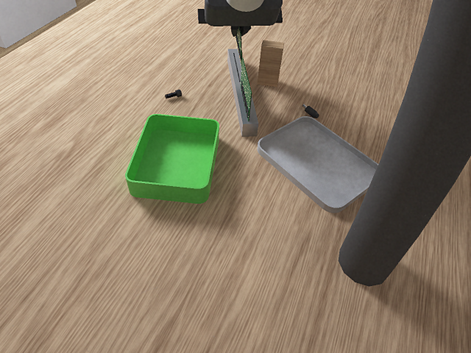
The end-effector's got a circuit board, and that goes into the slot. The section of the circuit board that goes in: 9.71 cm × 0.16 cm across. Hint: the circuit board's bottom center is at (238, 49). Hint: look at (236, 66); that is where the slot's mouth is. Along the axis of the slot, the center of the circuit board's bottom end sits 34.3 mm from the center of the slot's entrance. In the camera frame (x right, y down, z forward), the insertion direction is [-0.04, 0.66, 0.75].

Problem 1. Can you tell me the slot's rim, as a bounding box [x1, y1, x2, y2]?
[233, 53, 240, 81]
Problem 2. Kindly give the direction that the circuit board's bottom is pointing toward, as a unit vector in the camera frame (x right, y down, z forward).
[0.05, 0.61, 0.79]
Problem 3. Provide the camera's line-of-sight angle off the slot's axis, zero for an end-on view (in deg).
58°
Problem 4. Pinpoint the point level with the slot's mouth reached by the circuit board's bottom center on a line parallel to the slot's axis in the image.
(237, 67)
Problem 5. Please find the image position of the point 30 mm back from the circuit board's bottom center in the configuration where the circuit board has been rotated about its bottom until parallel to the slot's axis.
(239, 33)
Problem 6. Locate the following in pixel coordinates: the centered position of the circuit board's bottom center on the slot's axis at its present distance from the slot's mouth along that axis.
(237, 49)
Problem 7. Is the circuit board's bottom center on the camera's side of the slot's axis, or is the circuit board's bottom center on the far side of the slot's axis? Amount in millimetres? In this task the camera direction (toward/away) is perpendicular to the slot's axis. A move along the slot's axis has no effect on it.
Unclear from this view: somewhere between 4.0 mm to the camera's side and 10.0 mm to the far side. A closer look or another angle would help.
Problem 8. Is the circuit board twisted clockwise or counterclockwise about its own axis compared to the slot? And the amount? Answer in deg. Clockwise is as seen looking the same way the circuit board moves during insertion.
0°
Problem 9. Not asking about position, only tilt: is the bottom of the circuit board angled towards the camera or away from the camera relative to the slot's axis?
away
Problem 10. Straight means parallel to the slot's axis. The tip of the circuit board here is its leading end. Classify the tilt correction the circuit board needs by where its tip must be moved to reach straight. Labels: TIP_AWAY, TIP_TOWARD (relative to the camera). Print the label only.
TIP_TOWARD
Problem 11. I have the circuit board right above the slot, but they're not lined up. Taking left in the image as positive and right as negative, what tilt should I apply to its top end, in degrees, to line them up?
-5°
